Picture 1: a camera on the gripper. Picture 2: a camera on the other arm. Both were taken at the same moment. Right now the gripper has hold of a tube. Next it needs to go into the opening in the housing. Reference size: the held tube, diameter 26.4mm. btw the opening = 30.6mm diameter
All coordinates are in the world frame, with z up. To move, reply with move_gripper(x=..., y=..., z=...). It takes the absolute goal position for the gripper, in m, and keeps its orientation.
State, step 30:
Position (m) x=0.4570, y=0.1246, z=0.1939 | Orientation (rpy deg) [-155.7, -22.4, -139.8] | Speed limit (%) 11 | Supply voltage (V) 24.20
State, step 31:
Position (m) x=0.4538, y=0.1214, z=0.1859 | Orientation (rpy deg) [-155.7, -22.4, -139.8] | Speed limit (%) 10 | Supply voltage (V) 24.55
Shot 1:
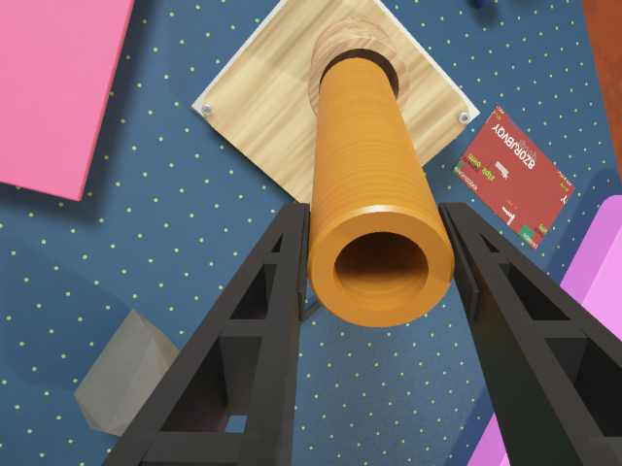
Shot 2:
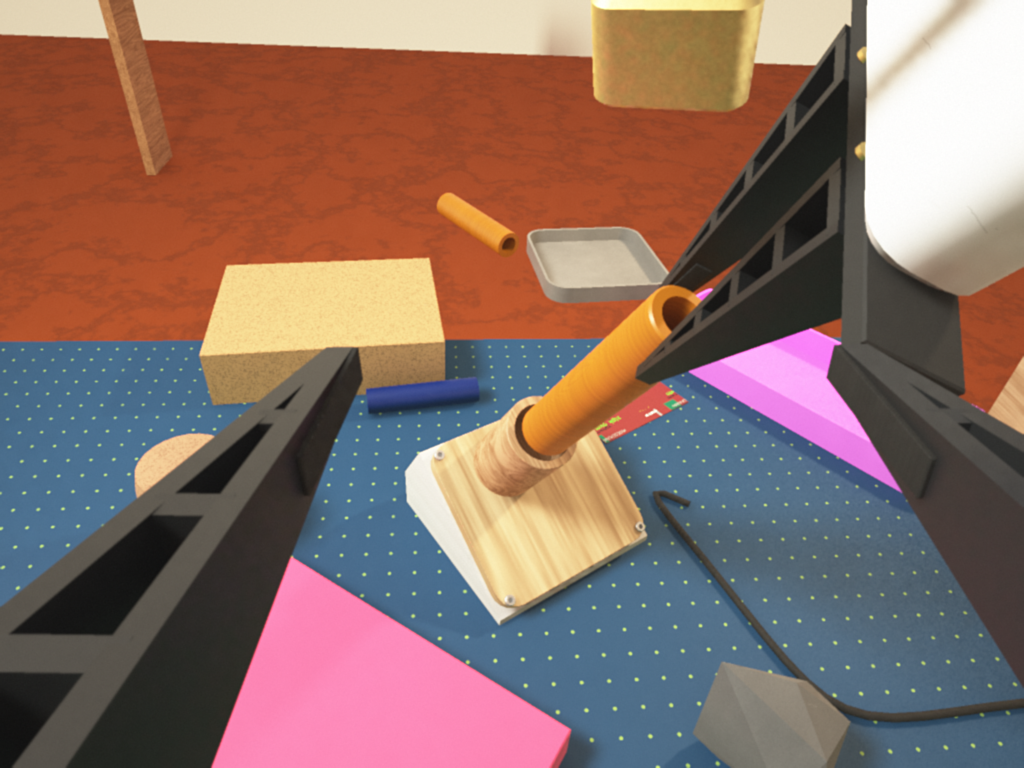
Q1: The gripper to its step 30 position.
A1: move_gripper(x=0.4570, y=0.1246, z=0.1939)
